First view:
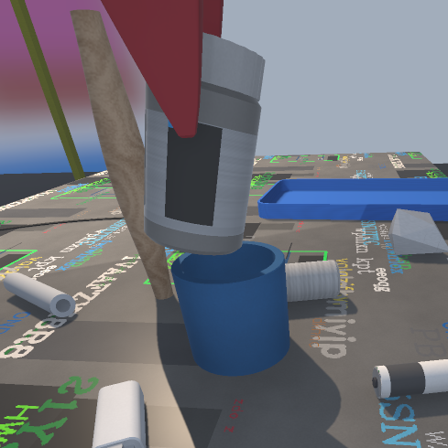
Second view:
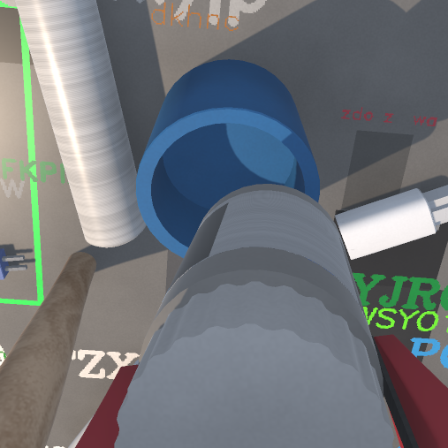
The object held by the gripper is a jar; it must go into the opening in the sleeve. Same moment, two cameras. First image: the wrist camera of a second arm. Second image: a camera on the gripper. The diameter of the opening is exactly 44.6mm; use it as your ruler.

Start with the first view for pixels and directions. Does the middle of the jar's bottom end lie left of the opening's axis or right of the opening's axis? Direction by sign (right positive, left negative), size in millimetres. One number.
-13.3
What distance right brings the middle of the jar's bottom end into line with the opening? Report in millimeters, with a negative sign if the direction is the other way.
+13.3
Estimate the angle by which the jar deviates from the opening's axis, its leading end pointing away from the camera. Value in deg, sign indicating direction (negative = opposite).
-2
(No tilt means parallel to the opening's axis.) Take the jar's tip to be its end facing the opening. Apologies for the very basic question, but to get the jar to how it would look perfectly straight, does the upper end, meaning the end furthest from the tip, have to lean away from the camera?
No
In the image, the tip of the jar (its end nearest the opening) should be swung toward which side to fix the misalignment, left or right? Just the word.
right
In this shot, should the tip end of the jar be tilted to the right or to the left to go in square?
It should be tilted to the right.
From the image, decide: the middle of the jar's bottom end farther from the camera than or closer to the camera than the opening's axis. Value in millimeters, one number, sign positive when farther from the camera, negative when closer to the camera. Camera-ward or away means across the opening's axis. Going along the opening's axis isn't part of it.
-7.7
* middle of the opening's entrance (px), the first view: (228, 259)
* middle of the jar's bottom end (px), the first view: (194, 240)
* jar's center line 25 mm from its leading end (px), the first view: (199, 178)
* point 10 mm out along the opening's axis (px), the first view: (225, 239)
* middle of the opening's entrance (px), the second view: (228, 193)
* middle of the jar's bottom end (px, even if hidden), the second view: (268, 253)
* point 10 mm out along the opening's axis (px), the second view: (227, 213)
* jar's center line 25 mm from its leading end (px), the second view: (264, 299)
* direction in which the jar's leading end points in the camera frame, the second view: [0.10, -0.11, 0.99]
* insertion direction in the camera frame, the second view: [-0.01, -0.36, 0.93]
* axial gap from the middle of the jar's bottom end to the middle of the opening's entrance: 13.3 mm
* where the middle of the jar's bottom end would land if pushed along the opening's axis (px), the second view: (265, 225)
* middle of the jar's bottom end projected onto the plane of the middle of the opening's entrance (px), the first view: (200, 269)
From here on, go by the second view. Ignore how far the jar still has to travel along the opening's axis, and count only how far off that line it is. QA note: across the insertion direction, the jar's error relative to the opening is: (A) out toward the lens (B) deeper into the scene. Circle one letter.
B
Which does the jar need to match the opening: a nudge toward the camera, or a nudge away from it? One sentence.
It needs a nudge toward the camera.
